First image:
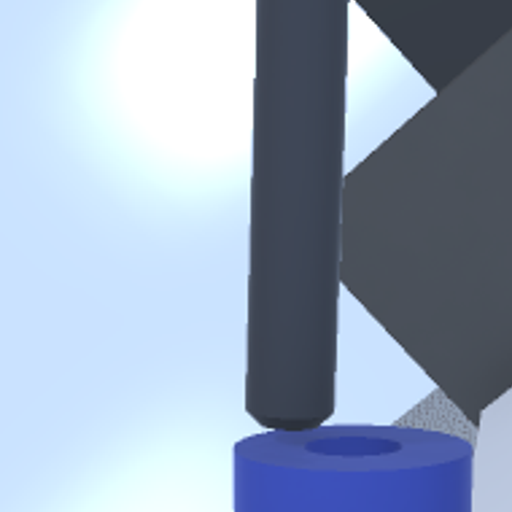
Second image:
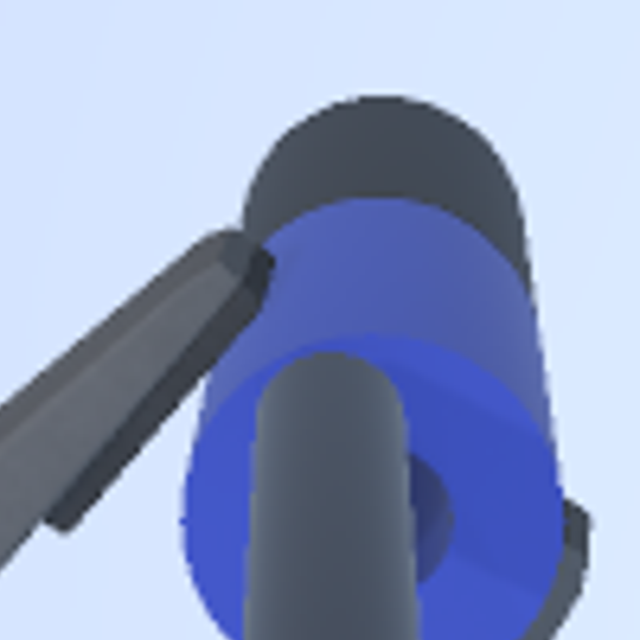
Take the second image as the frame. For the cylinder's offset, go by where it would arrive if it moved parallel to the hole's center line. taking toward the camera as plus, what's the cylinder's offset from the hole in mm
+5.3 mm
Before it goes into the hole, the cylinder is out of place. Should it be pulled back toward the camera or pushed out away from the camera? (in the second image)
Pushed out
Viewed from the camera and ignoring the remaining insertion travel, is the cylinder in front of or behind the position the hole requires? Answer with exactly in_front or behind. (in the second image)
in_front
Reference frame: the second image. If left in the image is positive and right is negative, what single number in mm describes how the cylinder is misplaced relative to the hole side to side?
+2.3 mm
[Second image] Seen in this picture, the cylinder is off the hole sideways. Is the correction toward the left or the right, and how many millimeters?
Toward the right, 2.3 mm
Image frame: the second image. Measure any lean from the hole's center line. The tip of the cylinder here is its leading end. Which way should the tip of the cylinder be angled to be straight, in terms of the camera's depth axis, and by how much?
Away from the camera, 2°
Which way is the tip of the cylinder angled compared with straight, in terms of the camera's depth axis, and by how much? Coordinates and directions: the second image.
Toward the camera, 2°
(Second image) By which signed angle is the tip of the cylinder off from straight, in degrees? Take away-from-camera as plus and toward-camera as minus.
-2°
